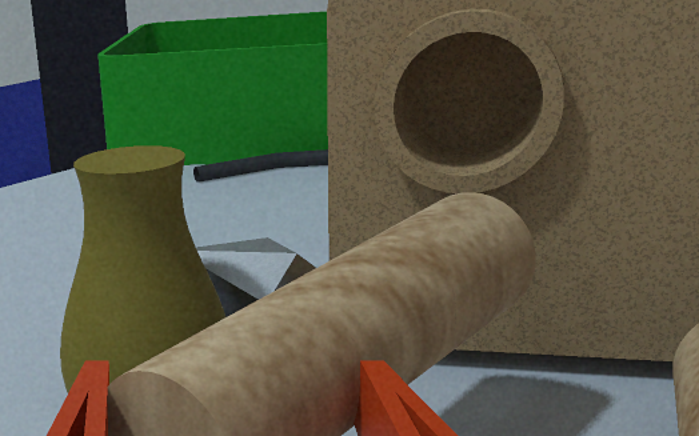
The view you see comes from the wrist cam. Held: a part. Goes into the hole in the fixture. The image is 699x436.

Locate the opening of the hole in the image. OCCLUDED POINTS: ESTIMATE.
(466, 105)
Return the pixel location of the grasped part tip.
(473, 254)
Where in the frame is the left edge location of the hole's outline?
(393, 101)
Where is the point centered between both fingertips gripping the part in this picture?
(233, 392)
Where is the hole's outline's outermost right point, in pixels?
(541, 111)
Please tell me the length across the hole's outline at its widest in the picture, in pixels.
152 px
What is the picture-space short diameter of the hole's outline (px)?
140 px
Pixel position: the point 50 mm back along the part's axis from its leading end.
(347, 336)
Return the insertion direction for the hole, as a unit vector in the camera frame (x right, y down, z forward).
[0.32, -0.42, 0.85]
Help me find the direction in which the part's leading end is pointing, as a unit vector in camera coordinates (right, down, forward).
[0.66, -0.36, 0.66]
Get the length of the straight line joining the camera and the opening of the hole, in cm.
23.6 cm
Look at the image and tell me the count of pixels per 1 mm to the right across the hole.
4.9
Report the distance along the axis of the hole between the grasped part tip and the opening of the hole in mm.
Unclear when looking along the axis: probably 6 to 31 mm. A side view would settle it.
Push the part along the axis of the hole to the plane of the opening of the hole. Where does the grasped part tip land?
(476, 233)
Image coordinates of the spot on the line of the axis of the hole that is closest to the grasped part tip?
(462, 120)
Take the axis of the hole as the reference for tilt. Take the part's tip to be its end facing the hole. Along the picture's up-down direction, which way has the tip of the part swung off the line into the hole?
Upward
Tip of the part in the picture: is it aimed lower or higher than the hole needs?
higher
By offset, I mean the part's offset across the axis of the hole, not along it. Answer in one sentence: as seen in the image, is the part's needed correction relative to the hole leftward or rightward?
Its needed correction is leftward.
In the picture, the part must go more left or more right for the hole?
More left
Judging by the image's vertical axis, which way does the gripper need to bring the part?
Up
